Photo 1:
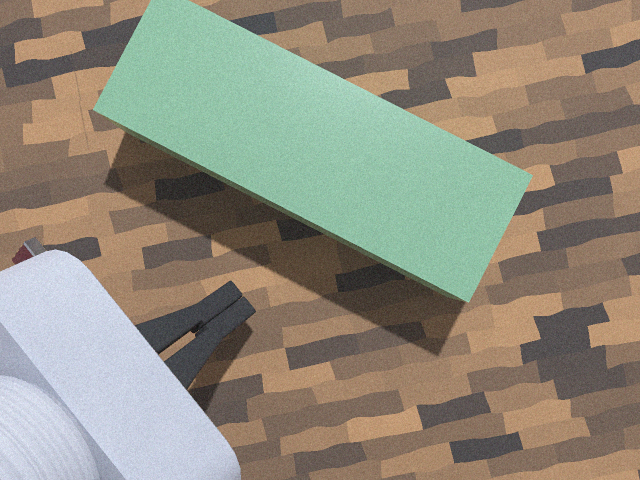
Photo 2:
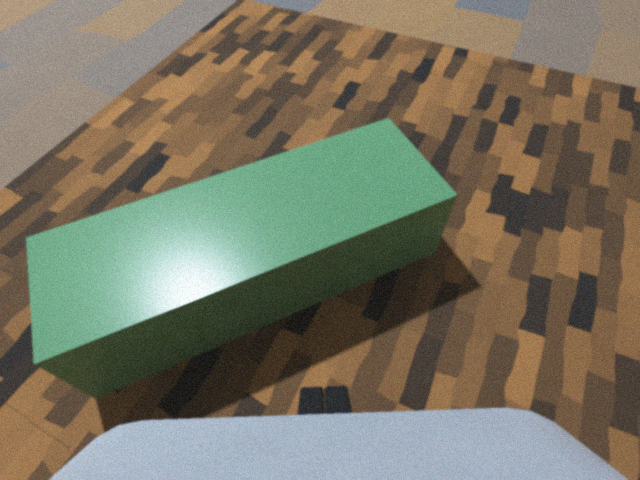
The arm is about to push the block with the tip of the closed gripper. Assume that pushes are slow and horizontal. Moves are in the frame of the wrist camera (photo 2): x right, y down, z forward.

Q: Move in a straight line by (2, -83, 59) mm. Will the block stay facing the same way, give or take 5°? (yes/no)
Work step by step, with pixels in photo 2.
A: The push goes from (324, 399) to (326, 200).
In photo 2, it goes mostly up.
The center of mass is at (255, 245). Projected to the push's height, it's at (257, 254).
The push's line passes right of the center of mass.
Pushing up, right of the center of mass, turns it counterclockwise.
Answer: no
